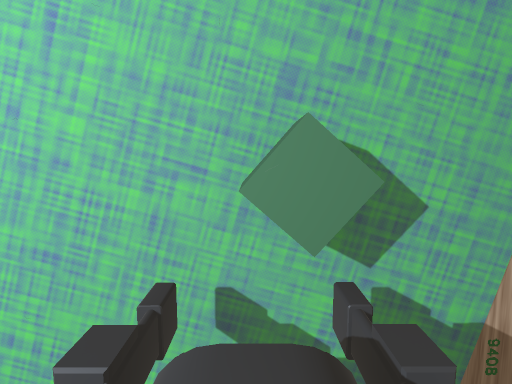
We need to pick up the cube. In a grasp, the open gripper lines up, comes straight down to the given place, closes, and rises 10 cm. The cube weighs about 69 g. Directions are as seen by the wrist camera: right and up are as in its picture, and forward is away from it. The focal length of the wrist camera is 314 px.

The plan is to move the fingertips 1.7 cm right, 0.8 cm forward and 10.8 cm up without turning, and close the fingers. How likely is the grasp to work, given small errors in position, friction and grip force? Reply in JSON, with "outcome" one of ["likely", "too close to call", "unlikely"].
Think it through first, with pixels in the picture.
Open fingertips: (215, 82) and (363, 82)
Their height above the table: 1.1 cm
Way in: clear.
Between the pads: nothing. They close 0.8 cm to the side of it.
Answer: {"outcome": "unlikely"}

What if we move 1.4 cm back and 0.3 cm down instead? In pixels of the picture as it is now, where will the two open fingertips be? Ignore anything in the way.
(168, 324) and (341, 323)

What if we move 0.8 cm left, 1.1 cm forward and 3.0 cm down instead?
(165, 357) and (310, 356)

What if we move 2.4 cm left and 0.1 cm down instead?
(126, 308) and (281, 308)
